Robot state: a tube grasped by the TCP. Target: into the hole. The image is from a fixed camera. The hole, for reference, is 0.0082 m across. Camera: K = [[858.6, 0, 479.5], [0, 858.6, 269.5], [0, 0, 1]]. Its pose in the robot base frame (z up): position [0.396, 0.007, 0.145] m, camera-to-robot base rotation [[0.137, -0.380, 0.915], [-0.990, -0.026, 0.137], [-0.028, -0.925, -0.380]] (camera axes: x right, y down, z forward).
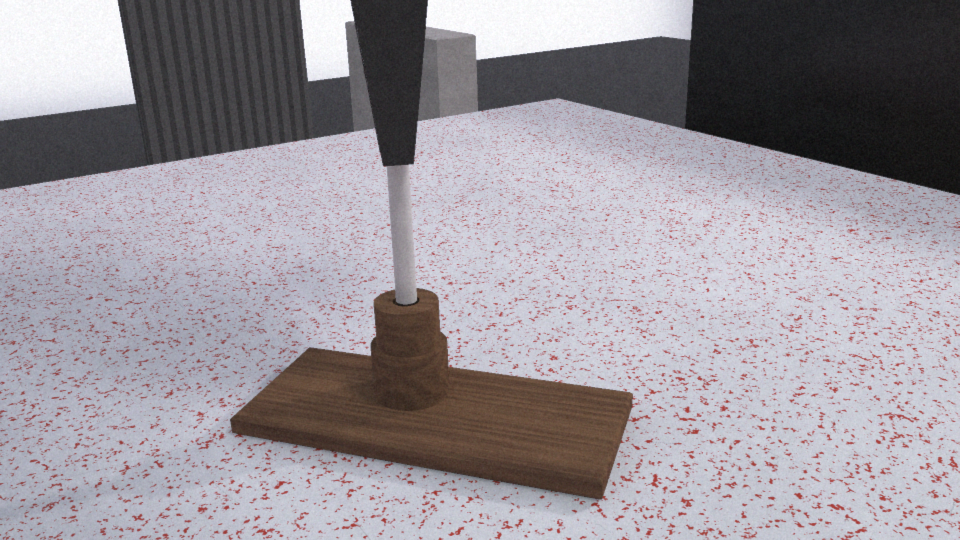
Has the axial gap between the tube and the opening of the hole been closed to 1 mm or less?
Yes
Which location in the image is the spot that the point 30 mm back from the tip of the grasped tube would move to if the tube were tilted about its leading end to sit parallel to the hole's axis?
(400, 205)
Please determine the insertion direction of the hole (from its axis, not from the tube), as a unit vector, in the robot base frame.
[0.00, 0.00, -1.00]
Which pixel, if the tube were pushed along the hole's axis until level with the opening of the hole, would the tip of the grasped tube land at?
(406, 300)
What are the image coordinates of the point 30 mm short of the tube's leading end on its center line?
(400, 205)
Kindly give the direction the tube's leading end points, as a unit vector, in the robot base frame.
[0.00, 0.00, -1.00]
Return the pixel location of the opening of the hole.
(406, 300)
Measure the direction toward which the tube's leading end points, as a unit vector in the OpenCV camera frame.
[0.03, 0.92, 0.38]
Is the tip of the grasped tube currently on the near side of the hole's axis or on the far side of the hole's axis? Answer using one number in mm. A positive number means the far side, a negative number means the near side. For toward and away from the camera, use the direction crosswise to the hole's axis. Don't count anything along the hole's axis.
0.2
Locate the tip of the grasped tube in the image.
(406, 299)
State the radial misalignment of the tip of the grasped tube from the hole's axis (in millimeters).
0.3 mm
